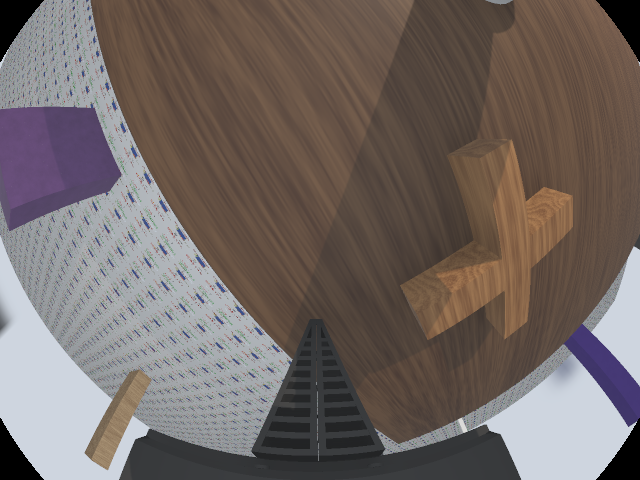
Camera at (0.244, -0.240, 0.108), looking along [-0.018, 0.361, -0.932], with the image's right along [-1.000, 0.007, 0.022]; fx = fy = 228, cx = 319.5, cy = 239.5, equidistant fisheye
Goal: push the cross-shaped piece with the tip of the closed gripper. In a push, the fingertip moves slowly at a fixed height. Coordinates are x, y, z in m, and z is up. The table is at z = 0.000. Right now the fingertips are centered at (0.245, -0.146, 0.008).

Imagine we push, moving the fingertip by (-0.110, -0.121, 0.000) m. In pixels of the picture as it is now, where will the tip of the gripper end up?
(510, 127)

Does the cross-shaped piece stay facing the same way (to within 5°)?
No.
